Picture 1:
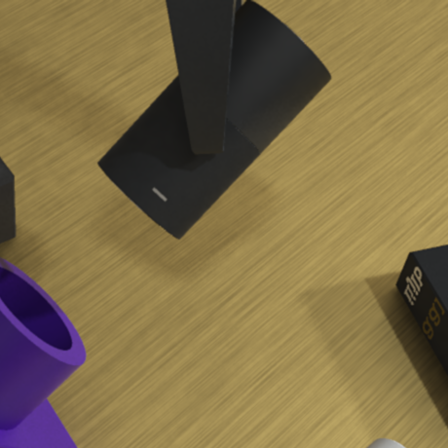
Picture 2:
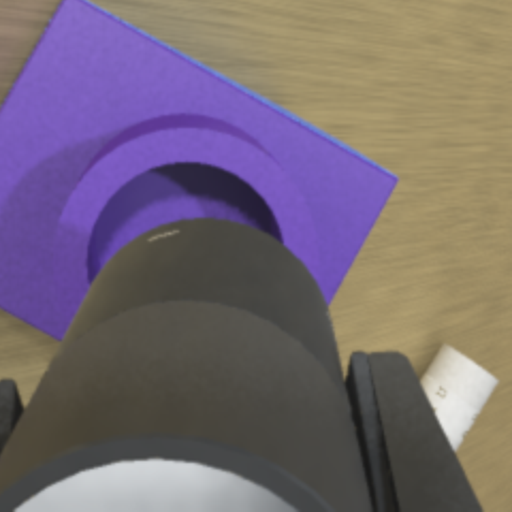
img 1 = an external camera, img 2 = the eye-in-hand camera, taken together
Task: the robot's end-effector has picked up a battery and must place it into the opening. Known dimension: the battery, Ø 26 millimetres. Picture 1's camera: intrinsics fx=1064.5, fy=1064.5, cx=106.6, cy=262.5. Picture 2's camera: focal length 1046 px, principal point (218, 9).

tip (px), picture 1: (137, 201)
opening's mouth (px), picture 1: (31, 307)
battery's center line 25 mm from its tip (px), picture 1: (212, 121)
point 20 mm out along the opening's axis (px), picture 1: (89, 250)
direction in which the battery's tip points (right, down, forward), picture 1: [-0.68, 0.72, 0.13]
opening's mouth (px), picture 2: (186, 261)
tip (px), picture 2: (205, 343)
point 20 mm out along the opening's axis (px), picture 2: (190, 299)
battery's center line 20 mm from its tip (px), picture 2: (193, 430)
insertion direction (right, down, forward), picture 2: [-0.05, 0.02, 1.00]
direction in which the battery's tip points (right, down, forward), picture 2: [0.04, -0.03, 1.00]
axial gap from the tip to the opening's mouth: 36.5 mm
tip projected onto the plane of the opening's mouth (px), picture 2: (194, 262)
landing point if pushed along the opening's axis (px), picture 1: (29, 308)

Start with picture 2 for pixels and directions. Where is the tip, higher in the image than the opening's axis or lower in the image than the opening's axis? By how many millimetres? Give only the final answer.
lower, 0.2 mm

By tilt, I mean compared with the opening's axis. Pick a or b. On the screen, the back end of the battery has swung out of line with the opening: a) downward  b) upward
a

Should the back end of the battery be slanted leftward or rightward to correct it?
It should be slanted rightward.

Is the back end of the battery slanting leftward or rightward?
It slants leftward.
